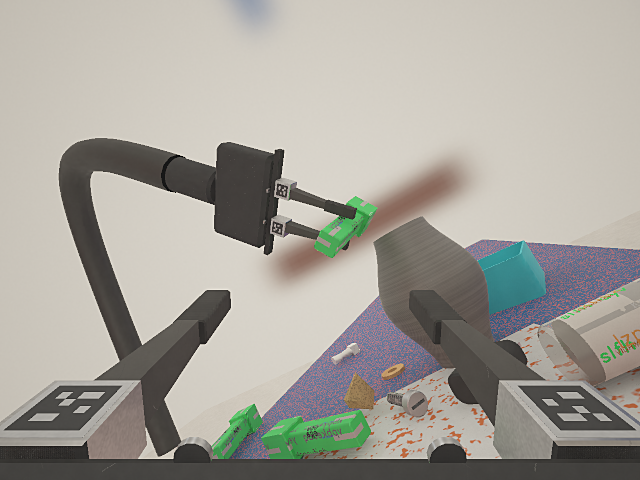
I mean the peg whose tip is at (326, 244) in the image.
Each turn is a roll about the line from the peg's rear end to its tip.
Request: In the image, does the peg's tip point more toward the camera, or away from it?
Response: toward
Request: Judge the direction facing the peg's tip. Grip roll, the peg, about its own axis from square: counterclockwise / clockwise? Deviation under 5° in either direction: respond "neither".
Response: clockwise
